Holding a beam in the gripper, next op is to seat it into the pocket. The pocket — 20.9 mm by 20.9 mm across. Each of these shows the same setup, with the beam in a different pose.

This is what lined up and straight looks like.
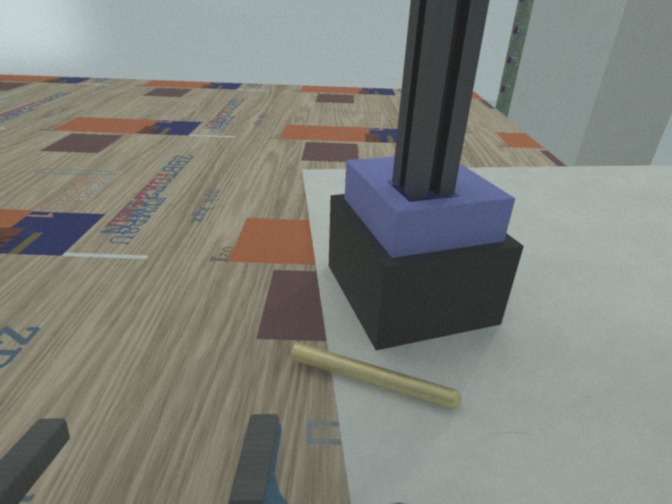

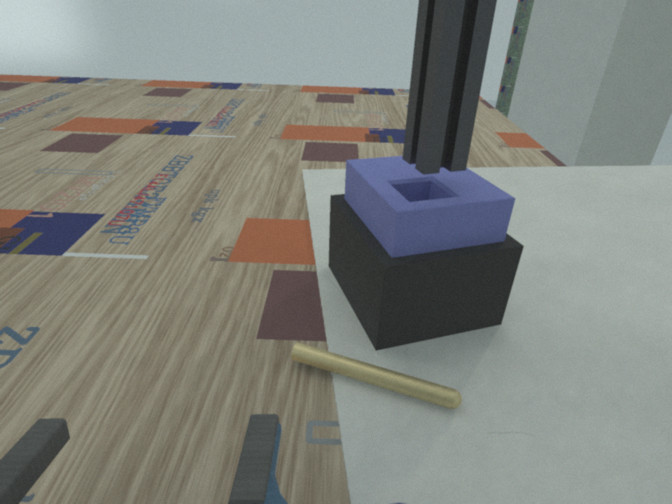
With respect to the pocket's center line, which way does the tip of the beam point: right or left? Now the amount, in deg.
0°
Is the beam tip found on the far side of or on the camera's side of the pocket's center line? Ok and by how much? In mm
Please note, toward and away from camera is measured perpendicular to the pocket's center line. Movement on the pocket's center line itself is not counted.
Far side, 3.8 mm
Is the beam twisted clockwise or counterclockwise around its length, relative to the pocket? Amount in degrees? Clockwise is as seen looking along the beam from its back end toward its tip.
0°
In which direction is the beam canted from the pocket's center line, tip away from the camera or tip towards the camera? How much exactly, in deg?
0°
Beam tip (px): [433, 164]
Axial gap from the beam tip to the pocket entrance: 9.9 mm

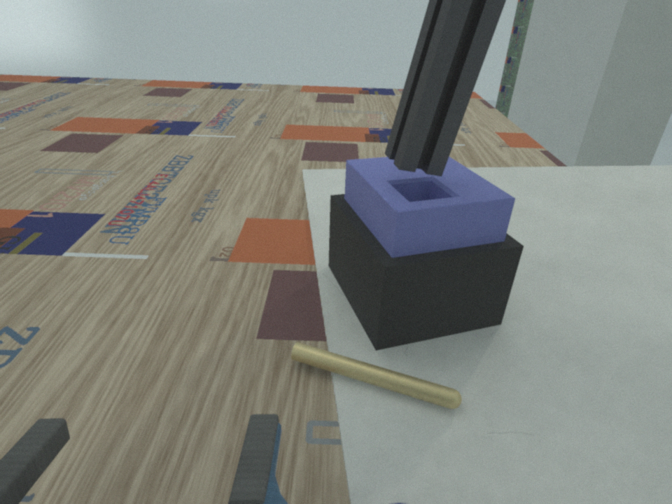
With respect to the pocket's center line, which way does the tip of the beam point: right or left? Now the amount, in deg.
Left, 11°
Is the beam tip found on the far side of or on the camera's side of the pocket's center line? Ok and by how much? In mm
Far side, 3.8 mm
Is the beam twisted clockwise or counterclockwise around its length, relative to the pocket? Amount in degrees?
Clockwise, 6°
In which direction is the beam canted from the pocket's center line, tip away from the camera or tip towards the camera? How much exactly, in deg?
Towards, 4°
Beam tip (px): [412, 164]
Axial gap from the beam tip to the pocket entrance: 8.9 mm

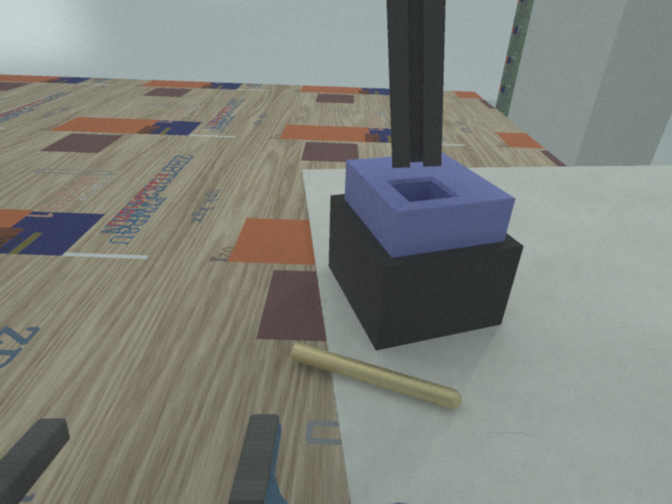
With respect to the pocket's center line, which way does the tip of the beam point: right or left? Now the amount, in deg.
Right, 7°
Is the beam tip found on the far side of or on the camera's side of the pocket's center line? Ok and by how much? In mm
Far side, 2.9 mm
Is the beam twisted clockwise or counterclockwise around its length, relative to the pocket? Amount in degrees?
Clockwise, 26°
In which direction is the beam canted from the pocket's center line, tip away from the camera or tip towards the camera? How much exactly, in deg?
Away, 2°
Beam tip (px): [416, 158]
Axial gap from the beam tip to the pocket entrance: 12.1 mm

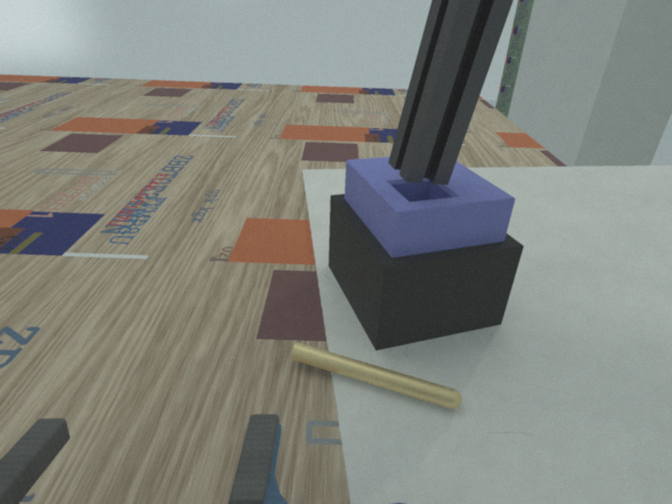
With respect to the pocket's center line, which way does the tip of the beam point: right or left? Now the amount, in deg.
Left, 9°
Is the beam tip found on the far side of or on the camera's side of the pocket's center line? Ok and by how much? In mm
Far side, 1.1 mm
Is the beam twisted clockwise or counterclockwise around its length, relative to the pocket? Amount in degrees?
Clockwise, 2°
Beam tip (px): [417, 173]
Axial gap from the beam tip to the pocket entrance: 6.1 mm

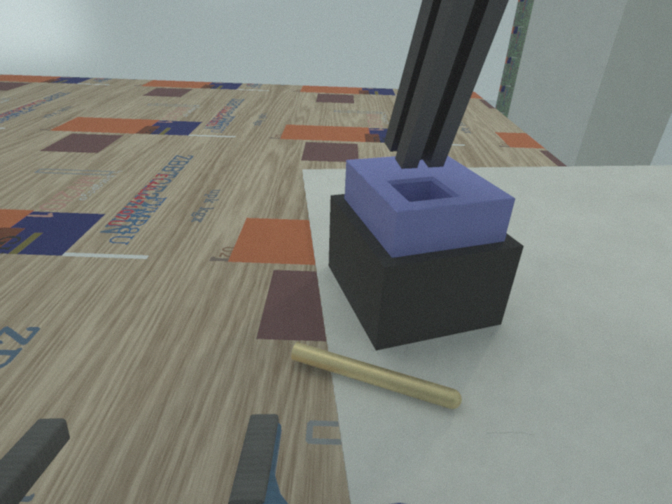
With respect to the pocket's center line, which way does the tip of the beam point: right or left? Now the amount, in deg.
Left, 10°
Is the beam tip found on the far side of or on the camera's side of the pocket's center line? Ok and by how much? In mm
Far side, 5.4 mm
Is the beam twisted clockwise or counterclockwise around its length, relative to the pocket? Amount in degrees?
Counterclockwise, 1°
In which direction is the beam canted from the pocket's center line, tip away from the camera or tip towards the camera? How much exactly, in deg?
Away, 12°
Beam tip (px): [413, 154]
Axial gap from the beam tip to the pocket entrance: 13.0 mm

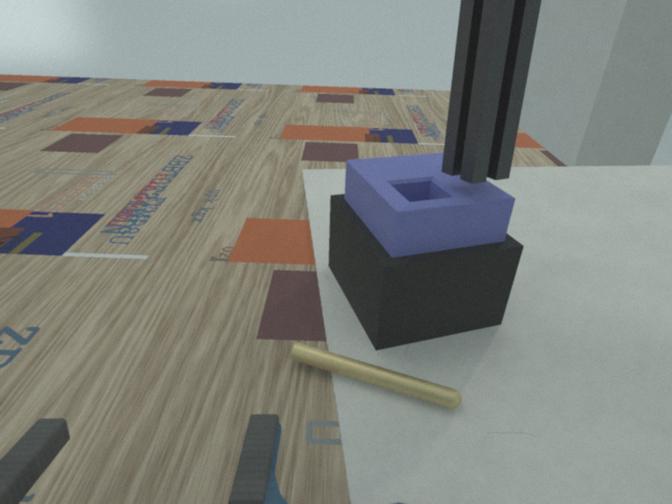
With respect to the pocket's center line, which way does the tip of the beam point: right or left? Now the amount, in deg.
Right, 3°
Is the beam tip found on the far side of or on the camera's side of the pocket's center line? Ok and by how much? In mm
Far side, 6.3 mm
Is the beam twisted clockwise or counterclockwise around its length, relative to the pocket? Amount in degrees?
Counterclockwise, 7°
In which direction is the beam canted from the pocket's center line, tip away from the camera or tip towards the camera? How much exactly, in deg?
Towards, 5°
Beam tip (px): [474, 175]
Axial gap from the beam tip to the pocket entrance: 6.7 mm

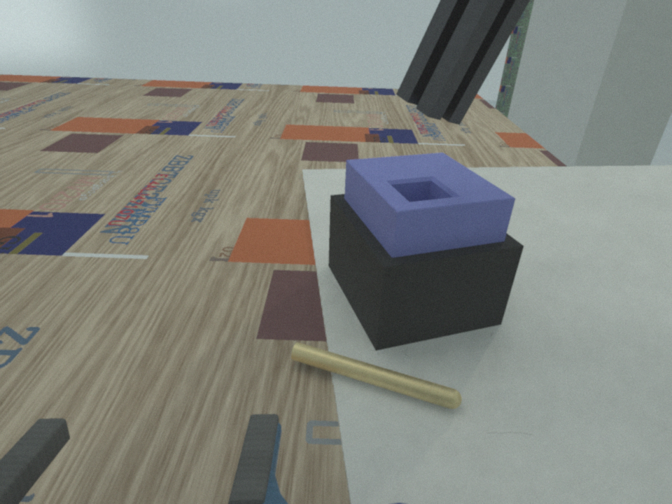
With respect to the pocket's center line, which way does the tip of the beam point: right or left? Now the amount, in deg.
Left, 20°
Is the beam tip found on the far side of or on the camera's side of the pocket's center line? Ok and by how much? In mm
0.0 mm
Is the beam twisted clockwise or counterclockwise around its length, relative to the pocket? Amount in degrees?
Counterclockwise, 17°
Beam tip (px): [427, 109]
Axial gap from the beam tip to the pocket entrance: 33.5 mm
